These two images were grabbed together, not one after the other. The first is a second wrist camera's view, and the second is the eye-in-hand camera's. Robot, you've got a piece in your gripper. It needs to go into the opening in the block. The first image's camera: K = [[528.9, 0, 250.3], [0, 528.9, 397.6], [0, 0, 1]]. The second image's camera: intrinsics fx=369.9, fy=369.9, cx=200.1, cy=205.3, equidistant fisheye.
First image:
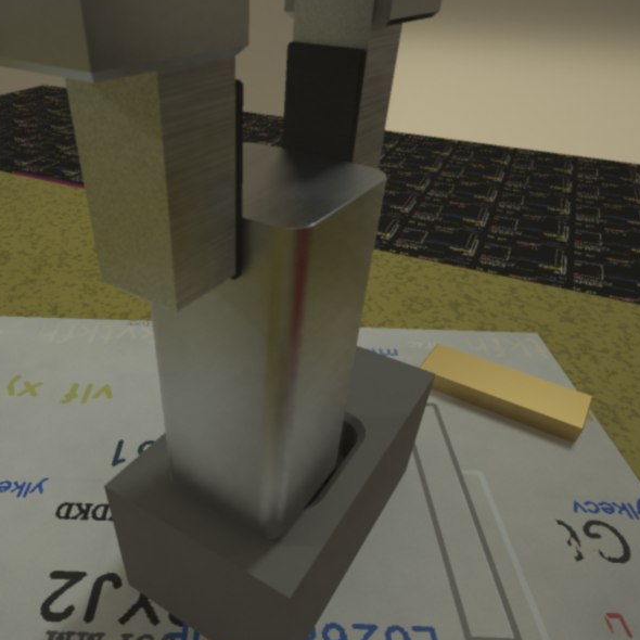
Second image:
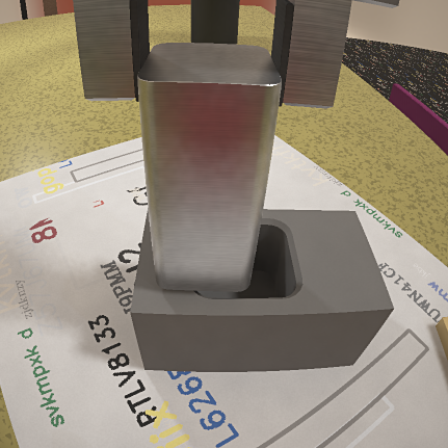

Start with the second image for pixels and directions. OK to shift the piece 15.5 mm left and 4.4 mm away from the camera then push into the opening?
No. That move goes the wrong way. Shift the piece 15.5 mm right and 4.4 mm away from the camera. Then push it straight in.
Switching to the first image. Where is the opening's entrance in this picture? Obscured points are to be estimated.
[276, 437]
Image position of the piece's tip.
[254, 469]
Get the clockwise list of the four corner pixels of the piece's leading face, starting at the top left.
[163, 481], [239, 410], [341, 458], [274, 546]
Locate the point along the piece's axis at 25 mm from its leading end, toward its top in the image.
[257, 397]
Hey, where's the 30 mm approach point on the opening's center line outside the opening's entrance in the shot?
[282, 351]
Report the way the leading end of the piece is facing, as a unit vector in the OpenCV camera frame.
[-0.02, 0.76, 0.65]
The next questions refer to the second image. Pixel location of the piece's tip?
[203, 255]
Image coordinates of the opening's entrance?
[244, 254]
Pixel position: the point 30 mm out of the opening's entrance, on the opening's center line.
[252, 194]
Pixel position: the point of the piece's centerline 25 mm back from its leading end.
[205, 205]
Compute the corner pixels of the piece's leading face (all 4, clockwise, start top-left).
[164, 223], [245, 226], [250, 292], [154, 289]
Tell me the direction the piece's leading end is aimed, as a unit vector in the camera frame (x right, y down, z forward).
[-0.02, 0.76, 0.65]
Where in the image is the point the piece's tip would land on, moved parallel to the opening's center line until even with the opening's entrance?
[203, 259]
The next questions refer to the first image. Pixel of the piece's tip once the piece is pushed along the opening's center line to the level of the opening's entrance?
[254, 475]
